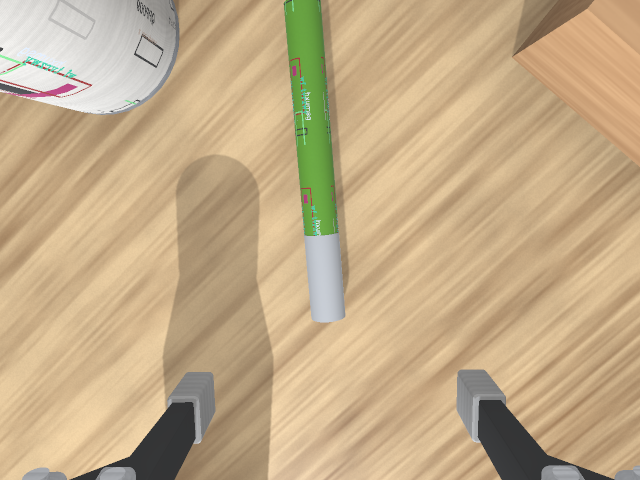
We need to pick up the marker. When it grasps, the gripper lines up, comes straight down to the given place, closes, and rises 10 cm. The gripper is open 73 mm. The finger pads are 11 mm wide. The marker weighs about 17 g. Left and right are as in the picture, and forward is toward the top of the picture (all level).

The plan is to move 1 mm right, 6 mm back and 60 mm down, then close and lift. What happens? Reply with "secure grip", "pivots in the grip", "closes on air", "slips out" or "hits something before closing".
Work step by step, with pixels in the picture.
Open fingertips: (252, 339) and (419, 337)
Their height above the table: 26 mm
Way in: clear.
Between the pads: nothing. They close 10 mm short of it.
Answer: closes on air

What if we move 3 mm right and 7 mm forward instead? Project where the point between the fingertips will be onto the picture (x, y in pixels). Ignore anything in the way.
(346, 369)

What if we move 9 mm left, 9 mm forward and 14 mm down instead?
(308, 346)

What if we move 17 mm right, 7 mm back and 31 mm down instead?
(380, 369)

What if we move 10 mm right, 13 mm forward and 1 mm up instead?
(369, 352)

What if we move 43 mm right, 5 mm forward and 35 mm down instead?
(449, 336)

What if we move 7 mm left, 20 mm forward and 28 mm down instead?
(313, 301)
